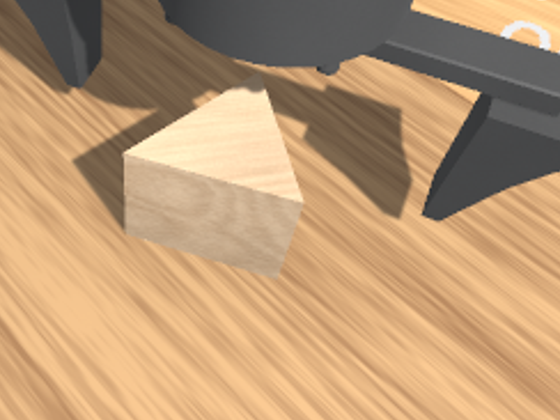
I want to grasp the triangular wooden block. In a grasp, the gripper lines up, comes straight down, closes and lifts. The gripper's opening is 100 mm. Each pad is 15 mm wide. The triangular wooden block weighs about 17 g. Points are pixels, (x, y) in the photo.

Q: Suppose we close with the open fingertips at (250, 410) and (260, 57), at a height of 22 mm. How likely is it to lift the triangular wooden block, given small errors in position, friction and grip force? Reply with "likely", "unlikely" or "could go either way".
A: likely
